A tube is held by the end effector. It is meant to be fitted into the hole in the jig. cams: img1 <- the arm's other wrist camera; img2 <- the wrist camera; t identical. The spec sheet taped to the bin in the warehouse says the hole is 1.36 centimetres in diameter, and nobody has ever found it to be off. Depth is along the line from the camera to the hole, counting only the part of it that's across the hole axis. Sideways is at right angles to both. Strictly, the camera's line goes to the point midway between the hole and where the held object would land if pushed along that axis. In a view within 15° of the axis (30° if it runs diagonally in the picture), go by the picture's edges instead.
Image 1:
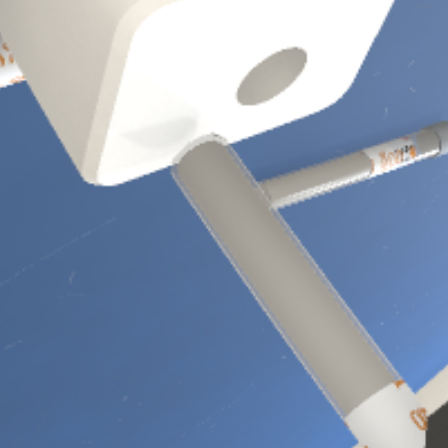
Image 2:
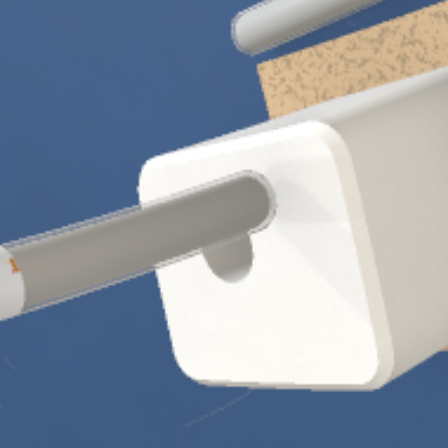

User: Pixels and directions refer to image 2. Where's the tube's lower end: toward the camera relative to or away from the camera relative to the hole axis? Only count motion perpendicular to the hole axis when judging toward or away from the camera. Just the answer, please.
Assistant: toward

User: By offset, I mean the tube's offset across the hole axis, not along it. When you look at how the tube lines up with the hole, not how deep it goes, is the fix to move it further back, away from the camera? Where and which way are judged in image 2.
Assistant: Yes
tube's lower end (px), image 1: (196, 153)
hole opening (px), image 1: (272, 77)
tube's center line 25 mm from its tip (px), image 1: (284, 278)
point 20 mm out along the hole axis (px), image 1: (342, 170)
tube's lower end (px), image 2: (256, 198)
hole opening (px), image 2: (225, 246)
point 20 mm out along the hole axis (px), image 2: (136, 280)
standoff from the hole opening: 3.9 mm
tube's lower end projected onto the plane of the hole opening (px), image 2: (273, 192)
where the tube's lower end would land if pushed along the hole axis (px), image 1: (183, 134)
